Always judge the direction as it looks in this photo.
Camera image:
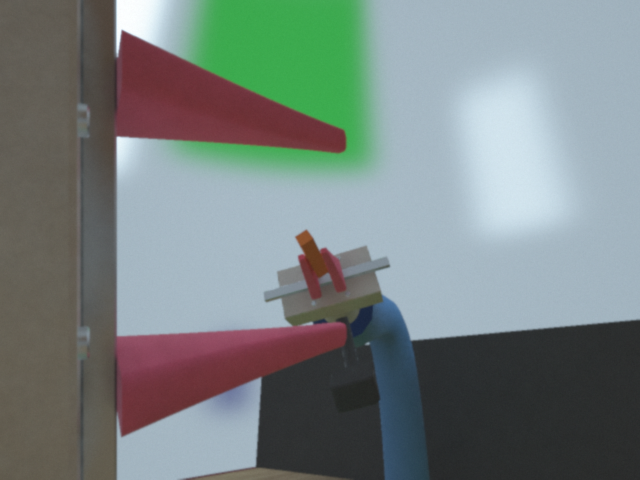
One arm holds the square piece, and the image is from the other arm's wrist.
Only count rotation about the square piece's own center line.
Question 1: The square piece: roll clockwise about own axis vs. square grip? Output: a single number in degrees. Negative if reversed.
-19.6

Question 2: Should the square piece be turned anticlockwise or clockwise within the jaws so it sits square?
clockwise
